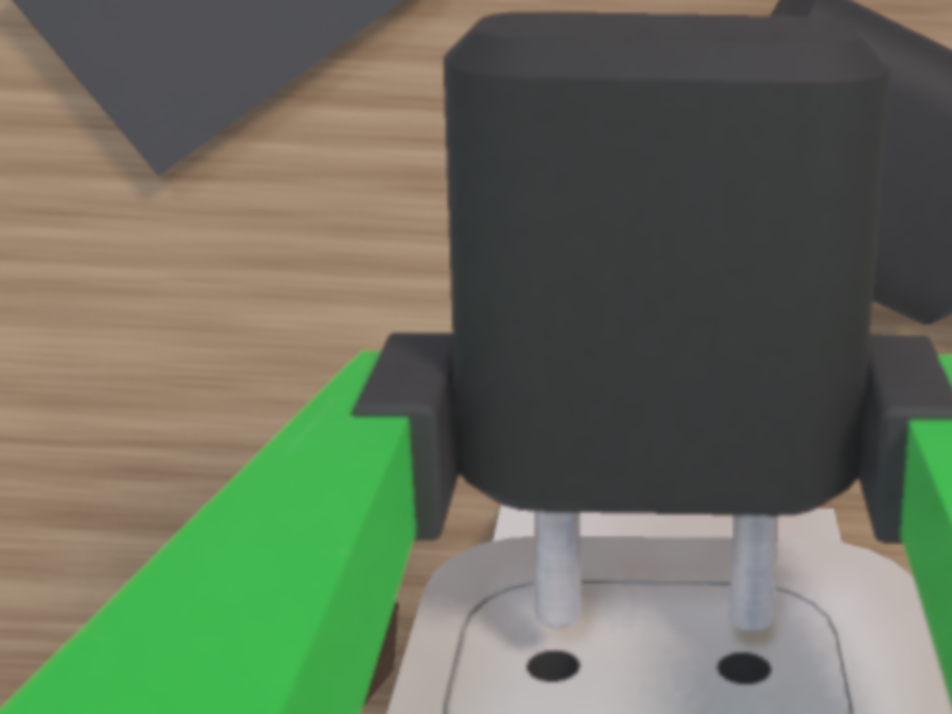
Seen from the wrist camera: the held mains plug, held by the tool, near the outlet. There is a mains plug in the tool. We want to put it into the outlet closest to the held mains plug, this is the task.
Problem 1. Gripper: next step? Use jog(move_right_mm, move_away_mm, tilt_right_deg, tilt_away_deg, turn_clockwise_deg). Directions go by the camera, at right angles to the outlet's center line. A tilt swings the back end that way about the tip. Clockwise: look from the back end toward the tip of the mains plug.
jog(-0.5, -0.2, 0, 0, 0)

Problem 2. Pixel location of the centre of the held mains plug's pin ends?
(654, 620)

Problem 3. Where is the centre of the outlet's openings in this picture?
(648, 667)

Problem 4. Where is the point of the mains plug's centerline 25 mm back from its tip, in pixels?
(659, 388)

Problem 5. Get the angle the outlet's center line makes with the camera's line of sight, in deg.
54

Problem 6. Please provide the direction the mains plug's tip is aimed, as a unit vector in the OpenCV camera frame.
[-0.02, 0.94, 0.34]

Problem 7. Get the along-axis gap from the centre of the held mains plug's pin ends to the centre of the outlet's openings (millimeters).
5.3

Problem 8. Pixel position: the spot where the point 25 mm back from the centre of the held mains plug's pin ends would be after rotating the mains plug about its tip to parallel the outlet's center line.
(657, 388)

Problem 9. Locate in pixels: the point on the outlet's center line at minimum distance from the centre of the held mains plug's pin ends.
(649, 621)

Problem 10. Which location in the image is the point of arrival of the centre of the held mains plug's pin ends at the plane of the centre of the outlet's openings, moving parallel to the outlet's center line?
(653, 665)

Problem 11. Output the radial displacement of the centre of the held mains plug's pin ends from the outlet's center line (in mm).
0.5
